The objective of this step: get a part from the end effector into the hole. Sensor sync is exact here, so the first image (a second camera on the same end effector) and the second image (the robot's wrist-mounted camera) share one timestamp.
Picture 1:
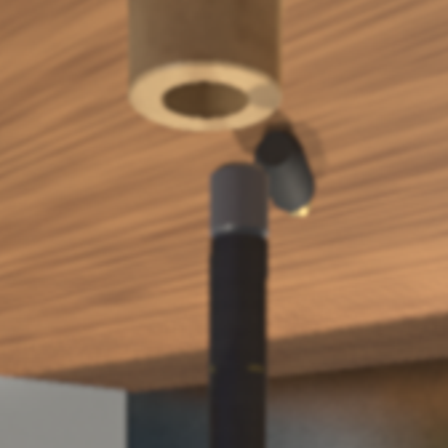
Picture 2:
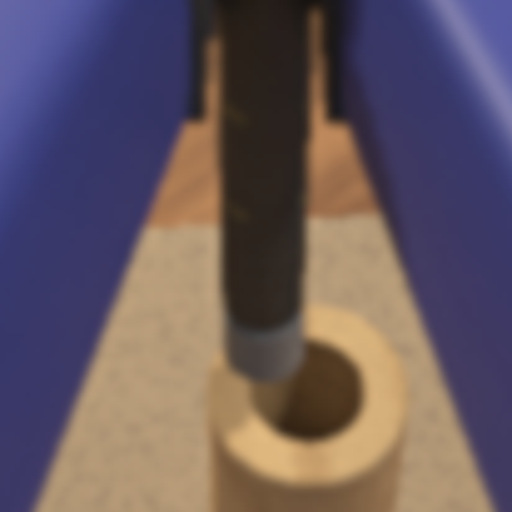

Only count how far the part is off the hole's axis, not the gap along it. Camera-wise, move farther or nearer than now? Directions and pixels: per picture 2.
Farther
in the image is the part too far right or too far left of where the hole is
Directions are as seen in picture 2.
too far left
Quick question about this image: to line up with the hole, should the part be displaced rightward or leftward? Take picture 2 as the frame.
It should be displaced rightward.
